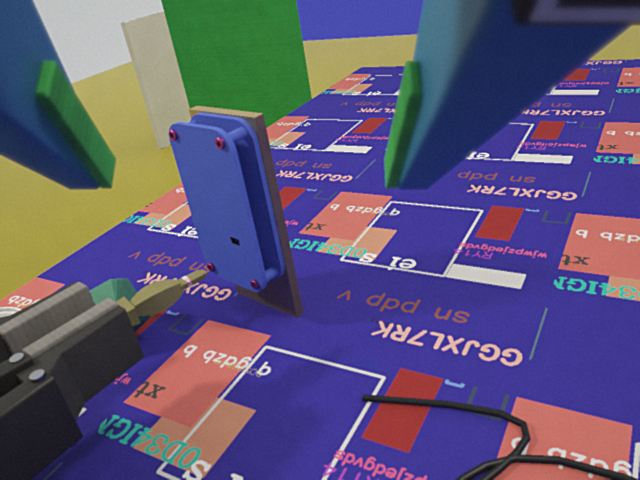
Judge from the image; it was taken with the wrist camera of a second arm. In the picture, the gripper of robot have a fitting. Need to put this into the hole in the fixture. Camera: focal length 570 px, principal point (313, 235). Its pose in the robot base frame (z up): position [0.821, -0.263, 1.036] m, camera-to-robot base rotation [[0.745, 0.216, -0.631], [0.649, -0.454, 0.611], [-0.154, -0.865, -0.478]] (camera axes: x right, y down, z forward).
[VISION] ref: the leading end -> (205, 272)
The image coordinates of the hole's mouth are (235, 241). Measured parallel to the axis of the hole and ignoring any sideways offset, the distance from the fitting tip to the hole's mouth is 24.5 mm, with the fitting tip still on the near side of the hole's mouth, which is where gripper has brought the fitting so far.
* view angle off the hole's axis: 59 degrees
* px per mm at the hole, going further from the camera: 1.1
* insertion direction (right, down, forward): [0.65, -0.45, 0.61]
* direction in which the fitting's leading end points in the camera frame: [0.78, -0.41, 0.48]
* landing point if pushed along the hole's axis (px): (247, 245)
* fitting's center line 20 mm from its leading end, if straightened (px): (168, 296)
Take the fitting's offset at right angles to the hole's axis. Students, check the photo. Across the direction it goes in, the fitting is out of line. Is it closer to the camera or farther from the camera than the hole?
Closer
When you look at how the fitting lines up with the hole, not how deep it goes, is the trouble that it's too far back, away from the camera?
No
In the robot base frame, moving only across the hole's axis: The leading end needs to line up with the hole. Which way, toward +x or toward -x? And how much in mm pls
8.1 mm -x
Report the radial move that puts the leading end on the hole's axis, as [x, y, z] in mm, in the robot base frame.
[-8.1, 0.0, 0.2]
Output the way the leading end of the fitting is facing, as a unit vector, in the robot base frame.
[0.19, 0.98, 0.01]
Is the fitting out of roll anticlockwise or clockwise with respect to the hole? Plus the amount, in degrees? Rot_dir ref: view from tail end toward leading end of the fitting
Can't tell exactly from this view: probably between 5 degrees clockwise and 30 degrees anticlockwise. I'd look again from closer, or from another side.
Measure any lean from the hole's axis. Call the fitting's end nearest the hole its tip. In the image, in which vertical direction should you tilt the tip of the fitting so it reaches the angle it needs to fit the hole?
Up
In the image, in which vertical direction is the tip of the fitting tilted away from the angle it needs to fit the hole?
Down
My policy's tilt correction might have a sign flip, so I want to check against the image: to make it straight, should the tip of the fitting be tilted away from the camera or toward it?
The tip should be tilted away from the camera.
